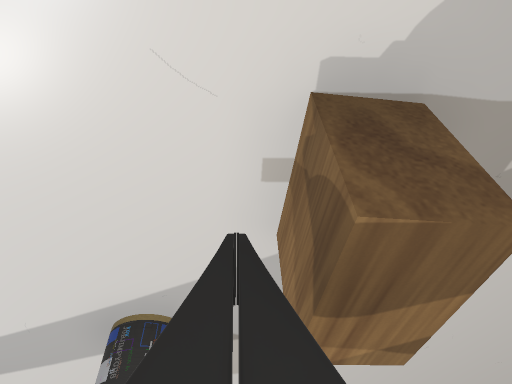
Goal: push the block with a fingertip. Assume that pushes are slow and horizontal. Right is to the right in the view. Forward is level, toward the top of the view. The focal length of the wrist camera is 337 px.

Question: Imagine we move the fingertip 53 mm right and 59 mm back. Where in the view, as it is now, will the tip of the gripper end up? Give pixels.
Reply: (345, 312)

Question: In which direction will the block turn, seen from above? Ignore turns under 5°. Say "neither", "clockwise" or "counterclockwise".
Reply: counterclockwise

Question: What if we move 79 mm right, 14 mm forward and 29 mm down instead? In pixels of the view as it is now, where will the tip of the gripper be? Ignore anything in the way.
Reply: (418, 161)

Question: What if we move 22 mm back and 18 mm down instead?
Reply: (238, 241)

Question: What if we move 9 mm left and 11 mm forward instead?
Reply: (210, 219)

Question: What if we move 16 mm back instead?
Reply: (237, 263)

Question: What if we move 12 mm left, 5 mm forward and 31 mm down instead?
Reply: (210, 179)

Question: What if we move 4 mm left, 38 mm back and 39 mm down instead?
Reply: (232, 230)

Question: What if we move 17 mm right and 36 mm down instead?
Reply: (273, 179)

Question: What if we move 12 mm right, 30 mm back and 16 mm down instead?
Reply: (264, 252)
